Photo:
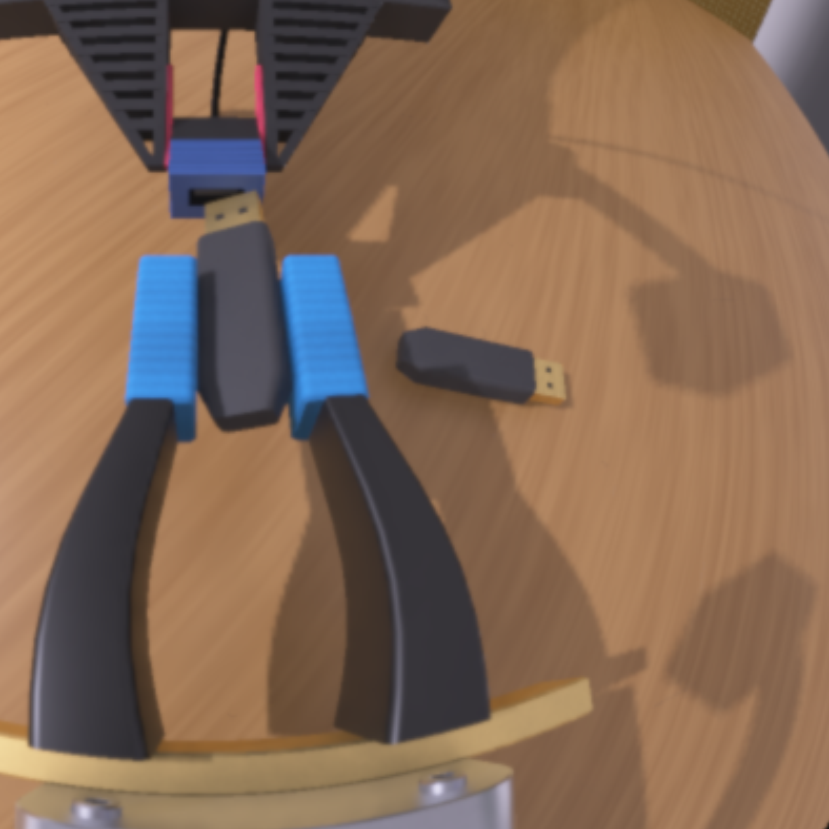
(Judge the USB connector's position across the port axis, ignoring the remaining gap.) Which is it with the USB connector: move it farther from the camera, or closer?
Move it closer to the camera, 1.7 mm.
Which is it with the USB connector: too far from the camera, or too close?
Too far from the camera, 1.7 mm.
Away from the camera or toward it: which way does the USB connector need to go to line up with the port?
toward
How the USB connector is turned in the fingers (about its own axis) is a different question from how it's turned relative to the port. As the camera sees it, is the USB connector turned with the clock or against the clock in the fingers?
against
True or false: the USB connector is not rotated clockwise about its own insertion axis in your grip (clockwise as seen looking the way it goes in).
True
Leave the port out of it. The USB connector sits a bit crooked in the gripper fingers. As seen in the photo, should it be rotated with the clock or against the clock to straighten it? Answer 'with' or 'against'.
with
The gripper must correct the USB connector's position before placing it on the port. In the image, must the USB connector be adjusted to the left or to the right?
To the left
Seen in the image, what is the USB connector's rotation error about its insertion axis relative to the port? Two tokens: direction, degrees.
anticlockwise 20
